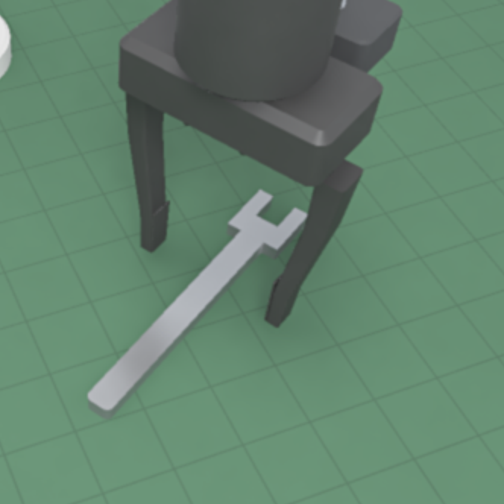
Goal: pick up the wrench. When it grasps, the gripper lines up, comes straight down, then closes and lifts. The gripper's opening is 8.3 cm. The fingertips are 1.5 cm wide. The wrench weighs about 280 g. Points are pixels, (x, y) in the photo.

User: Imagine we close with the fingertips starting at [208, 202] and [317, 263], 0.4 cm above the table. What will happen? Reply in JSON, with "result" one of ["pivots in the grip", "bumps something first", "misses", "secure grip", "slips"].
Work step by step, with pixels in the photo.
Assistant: Way in: clear.
The fingers overlap it by 0.6 cm from their tips.
Width at the pads: 3.6 cm
Once gripped, the pads press on it head-on.
Weight: about 280 g
Center of mass: [205, 291], 6.4 cm horizontally from the middle of where it's gripped
The pads can hold that.
Answer: {"result": "secure grip"}
